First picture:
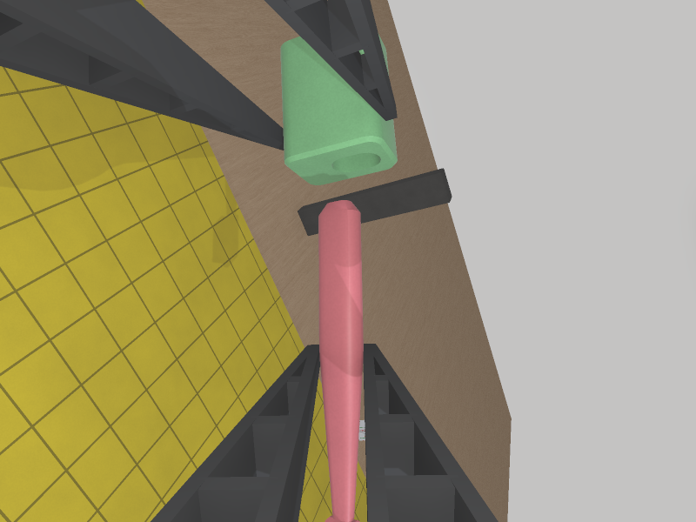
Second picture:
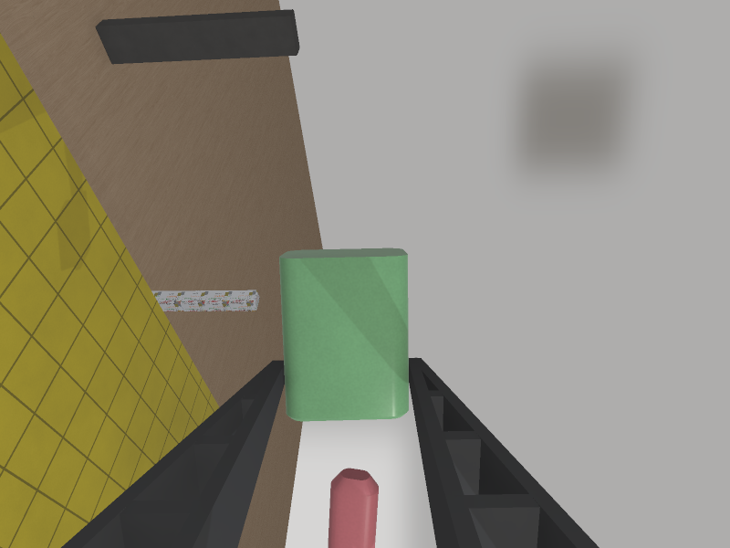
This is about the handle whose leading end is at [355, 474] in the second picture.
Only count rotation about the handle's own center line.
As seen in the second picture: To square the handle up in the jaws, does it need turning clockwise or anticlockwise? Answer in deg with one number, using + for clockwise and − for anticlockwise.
-31
